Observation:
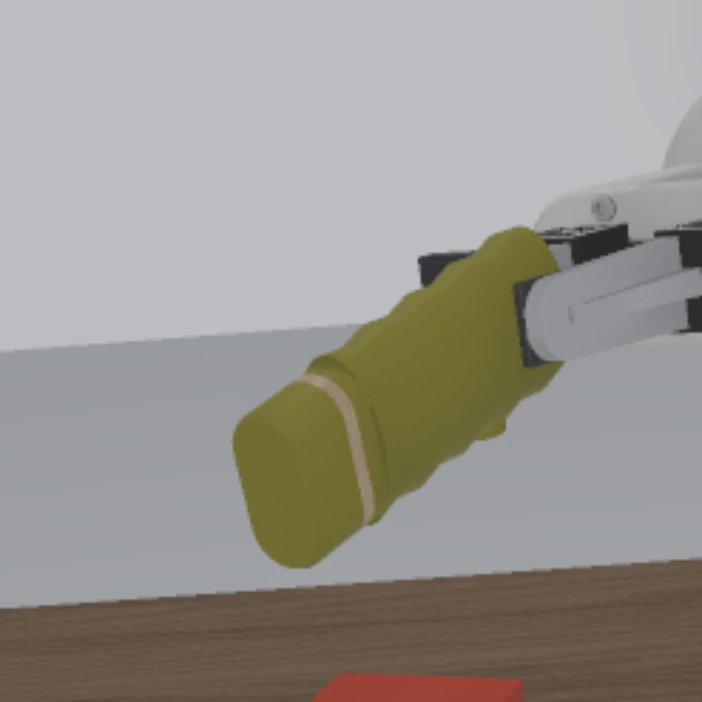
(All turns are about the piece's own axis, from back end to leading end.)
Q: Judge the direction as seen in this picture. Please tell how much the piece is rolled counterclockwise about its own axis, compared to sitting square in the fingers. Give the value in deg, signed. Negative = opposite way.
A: -7.1

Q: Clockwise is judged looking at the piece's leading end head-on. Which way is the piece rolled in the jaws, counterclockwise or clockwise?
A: clockwise
